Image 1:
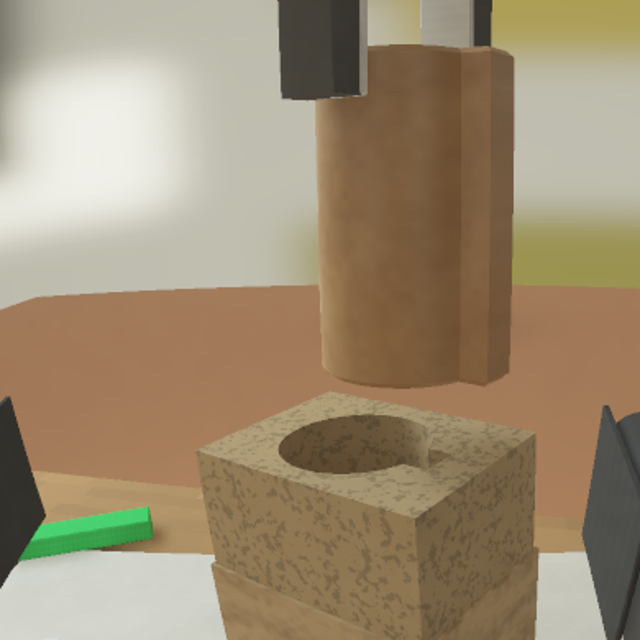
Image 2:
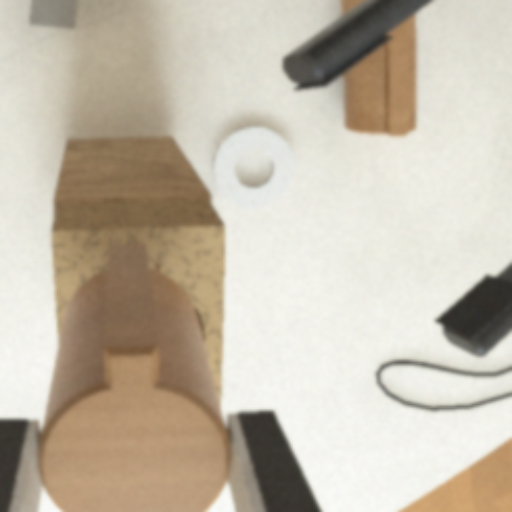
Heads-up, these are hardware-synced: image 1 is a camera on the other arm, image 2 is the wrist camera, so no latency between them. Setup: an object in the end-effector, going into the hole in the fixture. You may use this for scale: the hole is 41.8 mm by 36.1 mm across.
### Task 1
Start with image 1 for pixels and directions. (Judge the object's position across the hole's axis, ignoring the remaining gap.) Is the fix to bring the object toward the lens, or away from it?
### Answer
Away from the lens, 3.9 mm.

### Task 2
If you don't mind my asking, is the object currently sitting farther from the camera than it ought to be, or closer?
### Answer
closer

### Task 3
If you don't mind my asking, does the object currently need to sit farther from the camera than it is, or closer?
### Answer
farther

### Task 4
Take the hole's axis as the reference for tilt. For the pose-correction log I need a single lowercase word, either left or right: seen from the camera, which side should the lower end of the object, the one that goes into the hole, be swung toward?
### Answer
right

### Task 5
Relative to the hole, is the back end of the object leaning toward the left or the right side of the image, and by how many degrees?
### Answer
Toward the right side, 2.2 degrees

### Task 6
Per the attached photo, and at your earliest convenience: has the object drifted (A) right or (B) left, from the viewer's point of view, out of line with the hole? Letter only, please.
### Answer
A

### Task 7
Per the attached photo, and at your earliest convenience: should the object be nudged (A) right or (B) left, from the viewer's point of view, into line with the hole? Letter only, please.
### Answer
B

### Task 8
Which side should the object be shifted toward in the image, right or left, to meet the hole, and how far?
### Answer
Left, 12.3 mm
